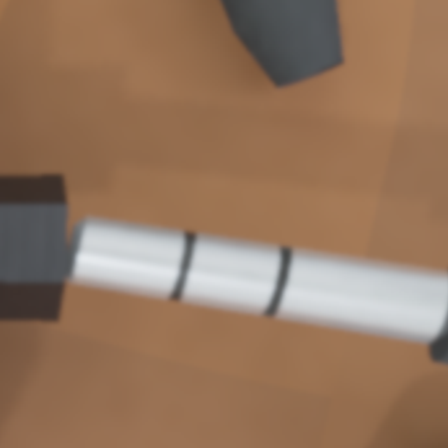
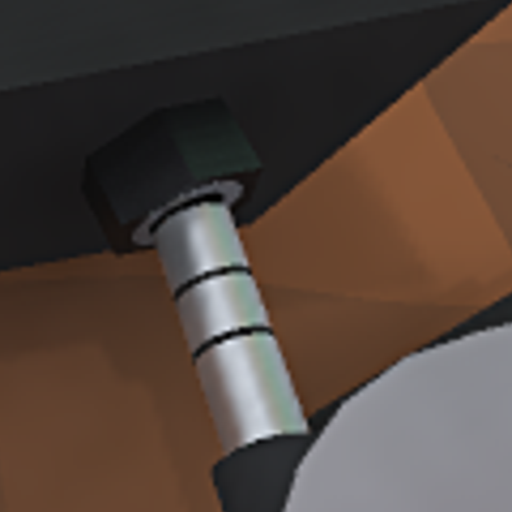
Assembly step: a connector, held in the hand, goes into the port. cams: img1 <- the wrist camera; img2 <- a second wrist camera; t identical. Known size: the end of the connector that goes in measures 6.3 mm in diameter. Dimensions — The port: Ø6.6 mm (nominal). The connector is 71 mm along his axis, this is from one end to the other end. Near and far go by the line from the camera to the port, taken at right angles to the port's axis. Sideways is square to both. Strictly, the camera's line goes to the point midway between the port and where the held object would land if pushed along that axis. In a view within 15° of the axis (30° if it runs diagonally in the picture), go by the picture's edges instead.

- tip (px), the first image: (67, 247)
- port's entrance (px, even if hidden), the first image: (61, 247)
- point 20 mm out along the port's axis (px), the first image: (310, 247)
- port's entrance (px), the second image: (185, 213)
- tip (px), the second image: (188, 218)
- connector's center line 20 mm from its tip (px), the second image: (242, 373)
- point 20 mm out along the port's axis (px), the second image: (270, 368)
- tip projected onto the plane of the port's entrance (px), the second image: (185, 213)
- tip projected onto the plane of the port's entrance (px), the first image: (61, 247)
